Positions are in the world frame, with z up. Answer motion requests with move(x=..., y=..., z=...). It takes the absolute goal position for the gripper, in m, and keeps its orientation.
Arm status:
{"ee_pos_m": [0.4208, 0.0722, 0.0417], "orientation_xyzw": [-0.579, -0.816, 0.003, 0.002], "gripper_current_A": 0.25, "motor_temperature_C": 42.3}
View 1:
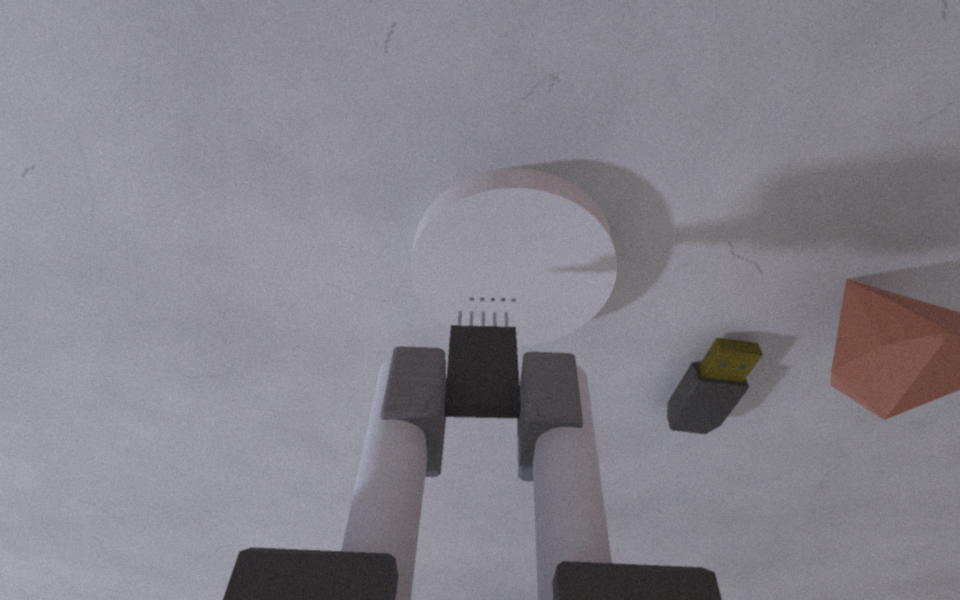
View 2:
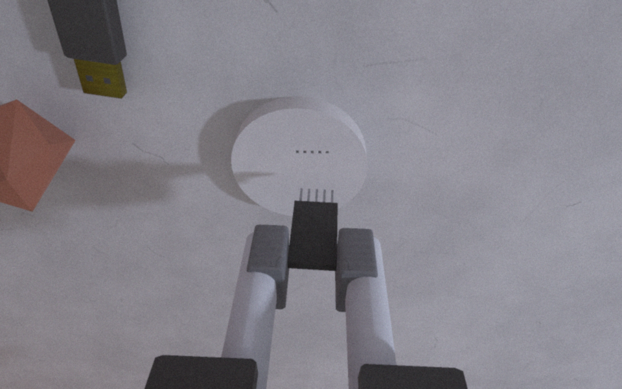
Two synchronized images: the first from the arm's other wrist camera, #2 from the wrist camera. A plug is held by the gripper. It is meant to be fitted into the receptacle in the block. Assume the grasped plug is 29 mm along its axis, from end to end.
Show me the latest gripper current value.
0.25 A
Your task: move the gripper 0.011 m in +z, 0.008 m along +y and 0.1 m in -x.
move(x=0.3208, y=0.0802, z=0.0527)
